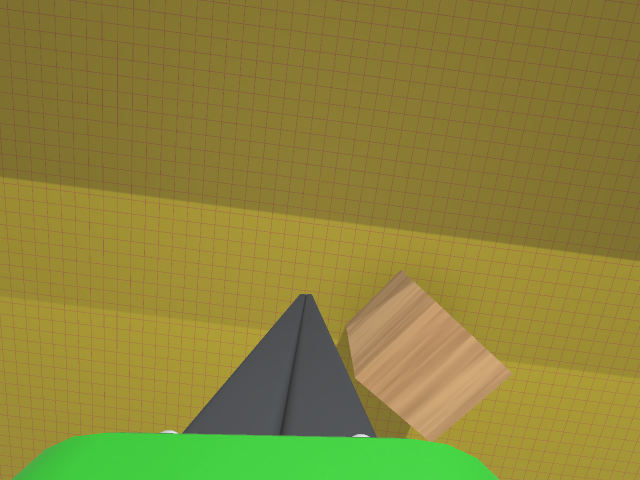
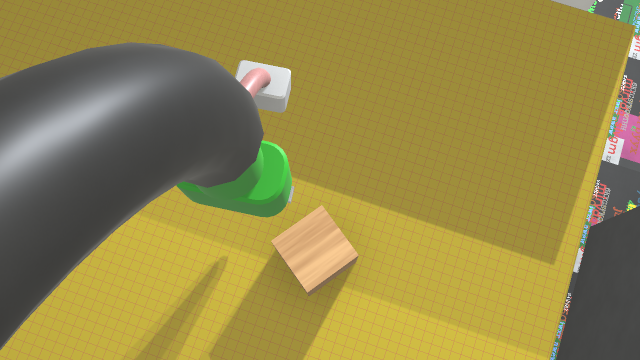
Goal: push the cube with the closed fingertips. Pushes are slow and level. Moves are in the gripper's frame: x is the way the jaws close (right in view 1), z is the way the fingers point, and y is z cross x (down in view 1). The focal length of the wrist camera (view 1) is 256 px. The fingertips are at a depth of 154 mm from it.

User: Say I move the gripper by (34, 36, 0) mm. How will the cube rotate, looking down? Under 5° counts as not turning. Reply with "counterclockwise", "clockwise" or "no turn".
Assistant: counterclockwise

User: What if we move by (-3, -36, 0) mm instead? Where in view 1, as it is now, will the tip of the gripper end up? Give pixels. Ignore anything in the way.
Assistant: (301, 240)

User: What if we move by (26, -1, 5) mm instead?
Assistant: (348, 296)
